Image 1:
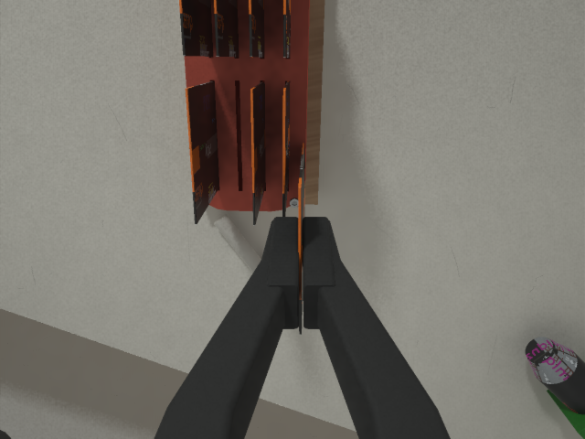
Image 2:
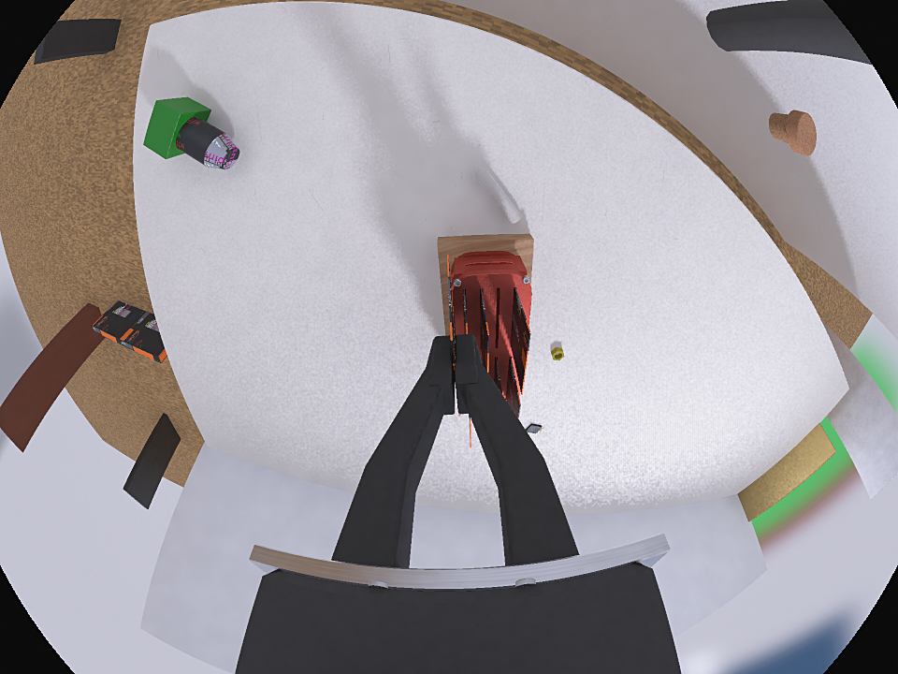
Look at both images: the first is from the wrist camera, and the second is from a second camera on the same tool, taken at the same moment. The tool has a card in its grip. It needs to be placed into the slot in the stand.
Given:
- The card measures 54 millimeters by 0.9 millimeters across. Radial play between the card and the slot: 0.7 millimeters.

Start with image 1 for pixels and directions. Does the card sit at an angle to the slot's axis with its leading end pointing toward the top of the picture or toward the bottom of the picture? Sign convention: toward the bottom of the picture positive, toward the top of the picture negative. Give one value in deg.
+1

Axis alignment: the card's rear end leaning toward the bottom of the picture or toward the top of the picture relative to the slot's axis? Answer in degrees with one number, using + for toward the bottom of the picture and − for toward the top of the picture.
-1

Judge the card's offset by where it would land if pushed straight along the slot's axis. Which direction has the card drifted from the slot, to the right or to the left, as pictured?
It has drifted to the right.

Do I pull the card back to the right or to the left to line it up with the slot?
left

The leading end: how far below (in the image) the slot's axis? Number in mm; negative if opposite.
+29.2

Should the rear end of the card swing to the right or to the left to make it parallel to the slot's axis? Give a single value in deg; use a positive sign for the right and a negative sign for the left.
+1

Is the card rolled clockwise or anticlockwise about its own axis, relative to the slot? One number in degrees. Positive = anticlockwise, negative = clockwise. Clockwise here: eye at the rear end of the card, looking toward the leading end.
+1

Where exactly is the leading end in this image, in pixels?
[303, 195]

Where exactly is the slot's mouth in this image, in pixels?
[239, 138]

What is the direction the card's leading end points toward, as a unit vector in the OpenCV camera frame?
[0.04, -0.33, 0.94]

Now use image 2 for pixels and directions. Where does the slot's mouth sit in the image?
[497, 320]

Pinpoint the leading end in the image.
[451, 290]

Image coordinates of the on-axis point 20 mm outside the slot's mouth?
[500, 336]

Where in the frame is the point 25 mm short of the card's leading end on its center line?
[452, 310]

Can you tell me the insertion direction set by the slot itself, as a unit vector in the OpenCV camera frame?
[0.00, -0.62, 0.79]

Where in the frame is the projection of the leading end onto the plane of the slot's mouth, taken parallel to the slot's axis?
[451, 288]

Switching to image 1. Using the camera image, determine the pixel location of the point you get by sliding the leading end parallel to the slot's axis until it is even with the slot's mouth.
[303, 193]

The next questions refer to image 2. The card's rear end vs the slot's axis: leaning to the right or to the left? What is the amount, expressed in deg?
1 deg right

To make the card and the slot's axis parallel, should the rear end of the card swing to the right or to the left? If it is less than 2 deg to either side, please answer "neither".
neither
